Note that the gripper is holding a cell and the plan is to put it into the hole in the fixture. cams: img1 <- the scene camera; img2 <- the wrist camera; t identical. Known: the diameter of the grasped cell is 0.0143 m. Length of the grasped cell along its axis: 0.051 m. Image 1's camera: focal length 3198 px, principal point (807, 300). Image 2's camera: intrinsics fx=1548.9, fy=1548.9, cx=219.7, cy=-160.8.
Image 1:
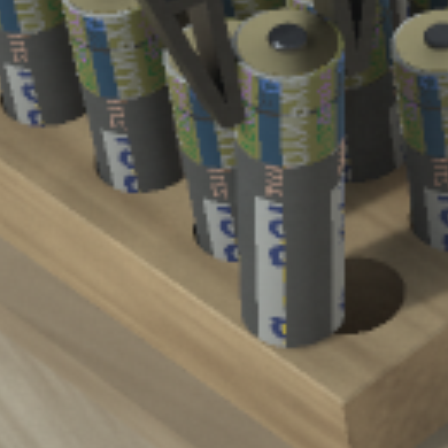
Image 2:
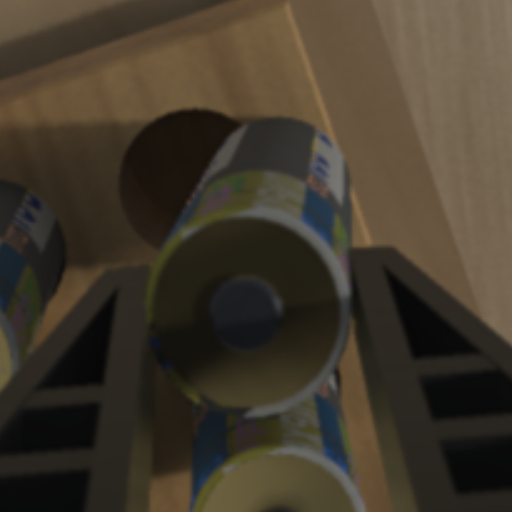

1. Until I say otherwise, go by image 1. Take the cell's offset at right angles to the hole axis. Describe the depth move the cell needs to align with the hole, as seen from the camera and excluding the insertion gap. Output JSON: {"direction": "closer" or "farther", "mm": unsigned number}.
{"direction": "farther", "mm": 2}

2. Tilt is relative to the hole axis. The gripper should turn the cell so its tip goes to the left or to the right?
So the tip goes to the right.

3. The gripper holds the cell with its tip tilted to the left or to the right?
The tip is tilted to the left.

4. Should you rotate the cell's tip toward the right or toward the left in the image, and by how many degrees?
Toward the right, 6°

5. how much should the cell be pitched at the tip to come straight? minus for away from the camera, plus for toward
+2°

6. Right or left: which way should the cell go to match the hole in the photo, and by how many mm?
Right, 8 mm

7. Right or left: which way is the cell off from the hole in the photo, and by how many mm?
Left, 8 mm
